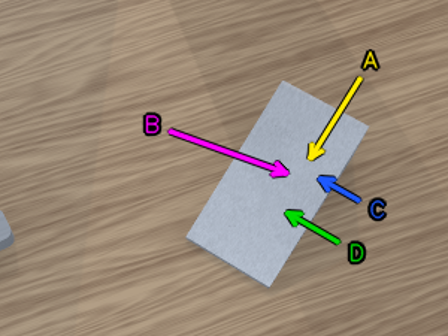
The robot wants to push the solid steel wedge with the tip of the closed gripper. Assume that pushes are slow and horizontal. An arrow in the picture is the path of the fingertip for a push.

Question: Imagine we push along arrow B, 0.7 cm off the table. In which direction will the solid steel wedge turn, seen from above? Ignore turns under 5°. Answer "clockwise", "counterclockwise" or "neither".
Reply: neither
